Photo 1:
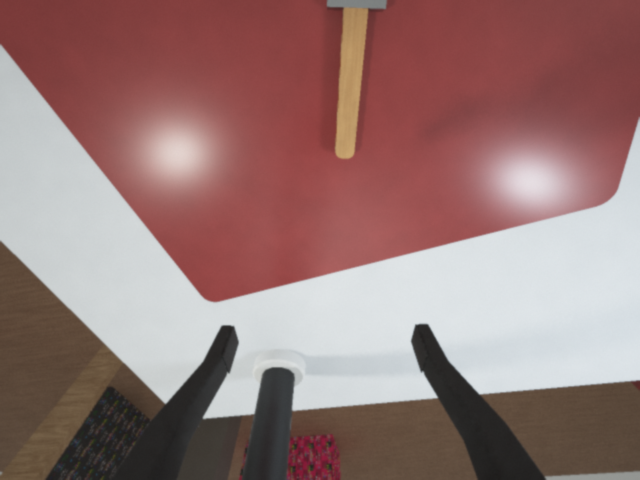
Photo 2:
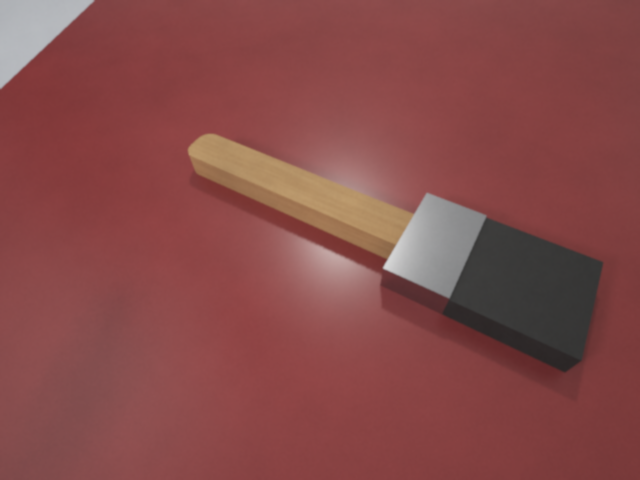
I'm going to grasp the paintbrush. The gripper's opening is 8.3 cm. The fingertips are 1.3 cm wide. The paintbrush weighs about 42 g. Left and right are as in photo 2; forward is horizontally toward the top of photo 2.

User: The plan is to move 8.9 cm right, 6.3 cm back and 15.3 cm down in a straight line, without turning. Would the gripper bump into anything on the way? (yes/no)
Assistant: no
